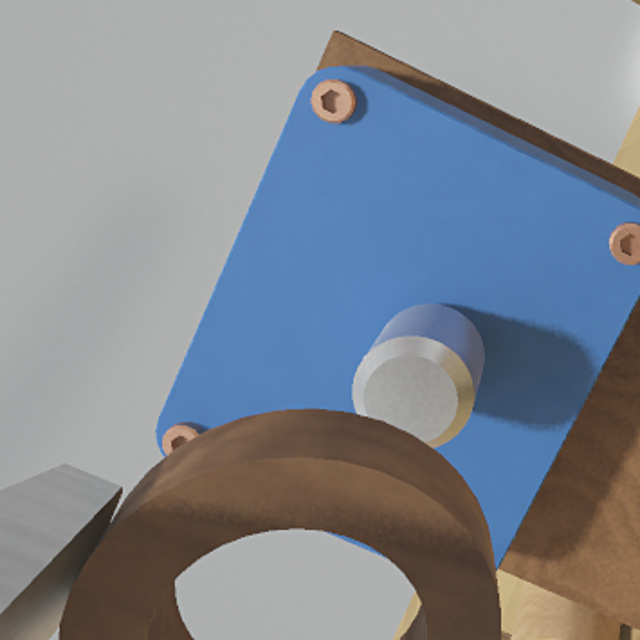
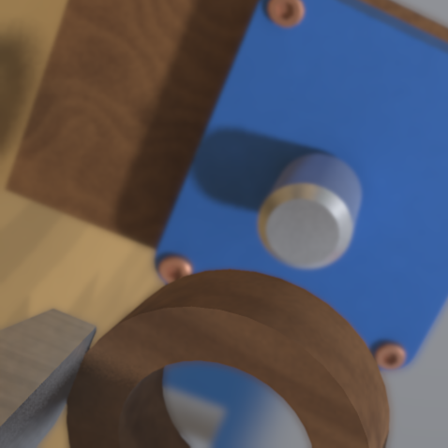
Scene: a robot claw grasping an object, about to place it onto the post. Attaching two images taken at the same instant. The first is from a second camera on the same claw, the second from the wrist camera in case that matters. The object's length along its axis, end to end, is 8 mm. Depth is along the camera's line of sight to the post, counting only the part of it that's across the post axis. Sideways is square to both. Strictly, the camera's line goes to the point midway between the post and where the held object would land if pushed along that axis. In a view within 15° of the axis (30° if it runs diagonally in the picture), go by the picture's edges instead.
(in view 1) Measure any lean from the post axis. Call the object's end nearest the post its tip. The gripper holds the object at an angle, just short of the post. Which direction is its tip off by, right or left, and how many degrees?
Left, 10 degrees

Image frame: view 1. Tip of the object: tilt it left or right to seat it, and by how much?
Right by 10°

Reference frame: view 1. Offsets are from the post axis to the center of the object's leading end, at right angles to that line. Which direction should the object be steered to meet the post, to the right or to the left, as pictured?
It should be steered to the right.
